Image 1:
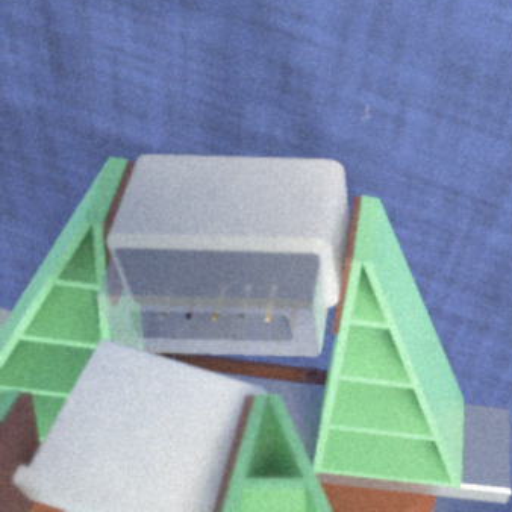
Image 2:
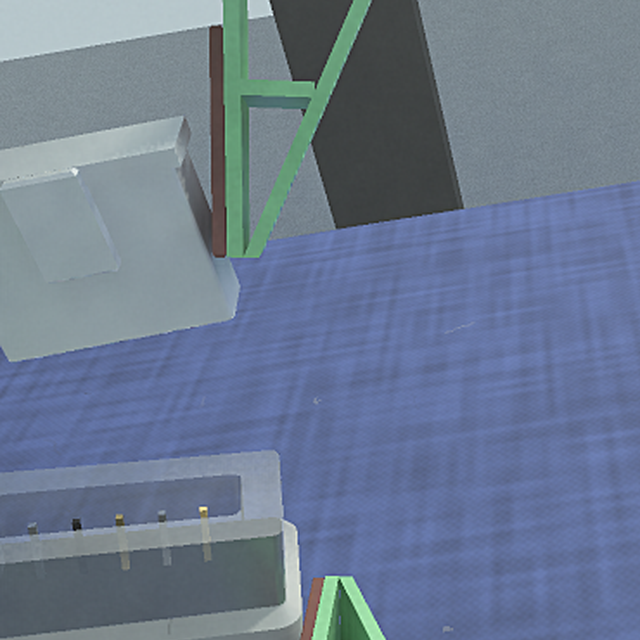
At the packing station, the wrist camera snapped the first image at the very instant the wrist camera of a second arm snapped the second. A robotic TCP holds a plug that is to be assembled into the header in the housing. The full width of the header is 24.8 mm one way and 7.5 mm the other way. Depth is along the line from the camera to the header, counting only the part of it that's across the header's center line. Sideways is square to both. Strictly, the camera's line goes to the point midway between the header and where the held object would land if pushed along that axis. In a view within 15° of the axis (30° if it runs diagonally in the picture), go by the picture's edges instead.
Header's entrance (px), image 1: [212, 326]
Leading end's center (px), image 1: [186, 372]
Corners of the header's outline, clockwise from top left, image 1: [128, 310], [288, 315], [293, 341], [139, 338]
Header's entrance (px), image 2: [117, 504]
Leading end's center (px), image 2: [128, 324]
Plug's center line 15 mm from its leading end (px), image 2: [71, 205]
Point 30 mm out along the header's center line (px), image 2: [80, 238]
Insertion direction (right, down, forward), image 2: [-0.06, 0.90, 0.44]
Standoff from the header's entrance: 15 mm
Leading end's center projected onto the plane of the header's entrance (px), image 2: [142, 443]
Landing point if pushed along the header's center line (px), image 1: [209, 283]

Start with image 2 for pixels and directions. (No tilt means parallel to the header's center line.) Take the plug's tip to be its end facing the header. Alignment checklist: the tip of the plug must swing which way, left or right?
left

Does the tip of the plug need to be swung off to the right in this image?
No.

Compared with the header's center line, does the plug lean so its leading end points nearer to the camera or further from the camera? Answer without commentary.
Further

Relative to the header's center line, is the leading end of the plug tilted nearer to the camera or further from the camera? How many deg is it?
5° further

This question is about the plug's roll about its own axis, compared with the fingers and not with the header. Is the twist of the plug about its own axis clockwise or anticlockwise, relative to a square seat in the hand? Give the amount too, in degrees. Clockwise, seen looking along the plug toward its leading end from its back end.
4° clockwise

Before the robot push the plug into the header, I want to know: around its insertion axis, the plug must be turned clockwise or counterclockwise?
Counterclockwise

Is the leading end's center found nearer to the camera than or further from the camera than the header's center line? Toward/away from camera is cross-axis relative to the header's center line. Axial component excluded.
Further

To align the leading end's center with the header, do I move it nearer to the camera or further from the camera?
Nearer

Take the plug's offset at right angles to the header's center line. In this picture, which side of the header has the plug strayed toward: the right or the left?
It has strayed toward the right.

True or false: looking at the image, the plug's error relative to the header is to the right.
True

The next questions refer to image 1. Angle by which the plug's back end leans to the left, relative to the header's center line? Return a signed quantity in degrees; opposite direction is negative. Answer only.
11

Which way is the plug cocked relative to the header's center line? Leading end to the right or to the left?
Right
